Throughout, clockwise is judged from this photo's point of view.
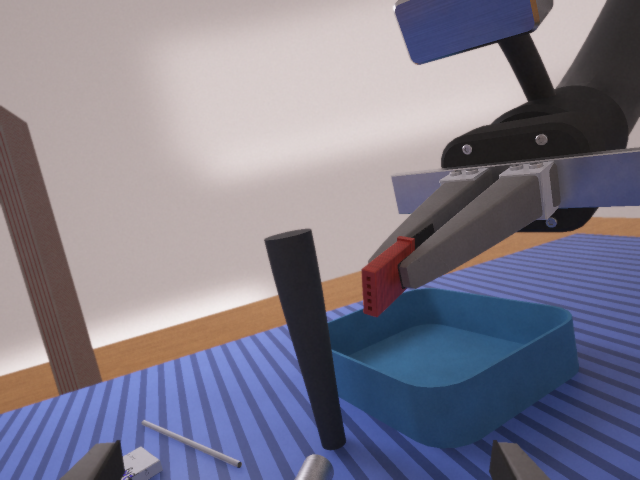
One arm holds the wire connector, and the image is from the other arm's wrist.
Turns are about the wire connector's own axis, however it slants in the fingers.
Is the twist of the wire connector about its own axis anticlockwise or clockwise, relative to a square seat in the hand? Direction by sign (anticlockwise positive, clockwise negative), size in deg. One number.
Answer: -11

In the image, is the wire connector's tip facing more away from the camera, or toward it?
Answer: toward

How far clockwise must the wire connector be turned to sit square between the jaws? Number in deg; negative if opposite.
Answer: -11
